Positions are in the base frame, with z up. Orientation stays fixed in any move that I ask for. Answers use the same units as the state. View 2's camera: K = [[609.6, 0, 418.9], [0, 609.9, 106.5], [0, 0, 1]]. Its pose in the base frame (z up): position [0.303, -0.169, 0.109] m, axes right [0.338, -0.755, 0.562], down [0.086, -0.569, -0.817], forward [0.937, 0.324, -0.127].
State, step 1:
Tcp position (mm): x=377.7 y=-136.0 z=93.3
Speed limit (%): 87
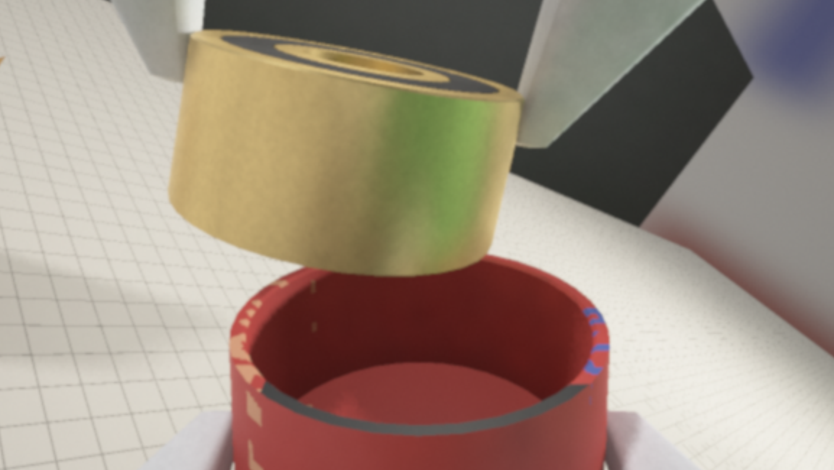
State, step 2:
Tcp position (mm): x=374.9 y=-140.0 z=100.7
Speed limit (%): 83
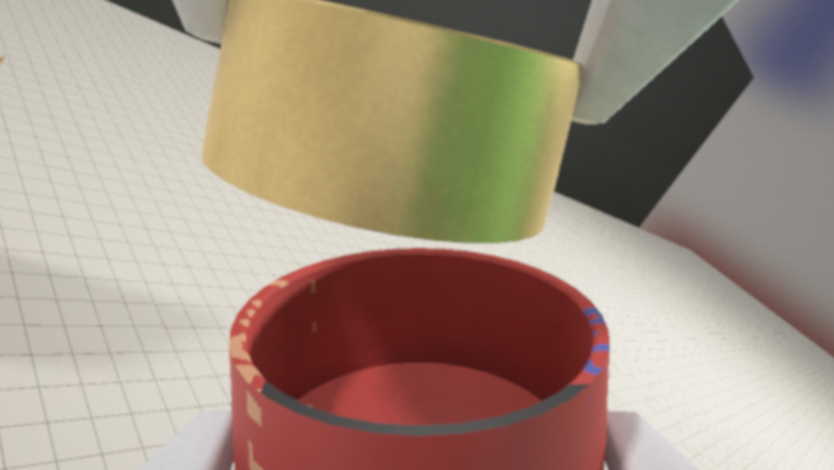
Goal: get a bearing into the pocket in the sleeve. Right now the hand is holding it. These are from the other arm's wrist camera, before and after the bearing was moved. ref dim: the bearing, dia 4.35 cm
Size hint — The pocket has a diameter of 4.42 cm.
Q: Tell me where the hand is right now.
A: x=374.9 y=-140.0 z=100.7
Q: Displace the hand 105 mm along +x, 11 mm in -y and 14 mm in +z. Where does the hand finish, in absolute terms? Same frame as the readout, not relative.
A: x=479.9 y=-151.0 z=114.7
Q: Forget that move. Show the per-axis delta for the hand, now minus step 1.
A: x=-2.8 y=-4.0 z=7.4
